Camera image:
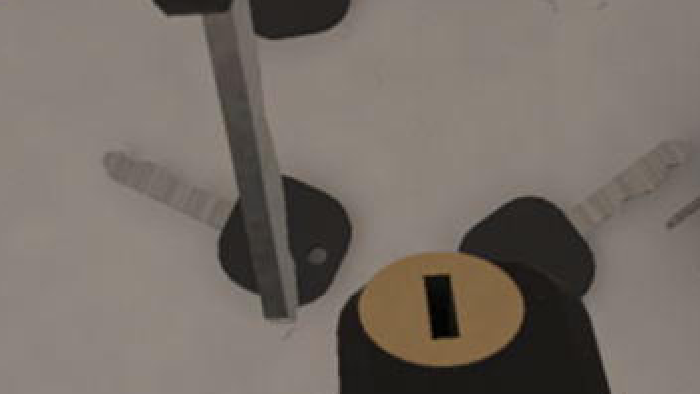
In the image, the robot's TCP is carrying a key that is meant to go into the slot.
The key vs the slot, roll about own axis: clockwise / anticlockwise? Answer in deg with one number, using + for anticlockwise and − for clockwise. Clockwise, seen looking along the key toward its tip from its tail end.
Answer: -4.4
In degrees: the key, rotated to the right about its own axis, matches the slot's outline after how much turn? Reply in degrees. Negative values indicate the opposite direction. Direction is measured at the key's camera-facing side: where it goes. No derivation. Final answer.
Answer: 4.4
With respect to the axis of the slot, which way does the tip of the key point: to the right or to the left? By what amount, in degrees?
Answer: 2.6° right
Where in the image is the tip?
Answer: [285, 314]
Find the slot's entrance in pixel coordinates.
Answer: [441, 306]
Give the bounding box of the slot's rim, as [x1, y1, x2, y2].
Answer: [422, 273, 460, 340]
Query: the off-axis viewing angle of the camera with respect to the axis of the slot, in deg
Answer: 45.8
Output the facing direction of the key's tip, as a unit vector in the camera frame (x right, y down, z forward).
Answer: [0.06, 0.69, 0.72]
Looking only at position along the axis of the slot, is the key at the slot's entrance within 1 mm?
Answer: Yes
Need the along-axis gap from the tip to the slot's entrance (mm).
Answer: 0.2
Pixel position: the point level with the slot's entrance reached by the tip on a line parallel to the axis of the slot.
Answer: [286, 316]
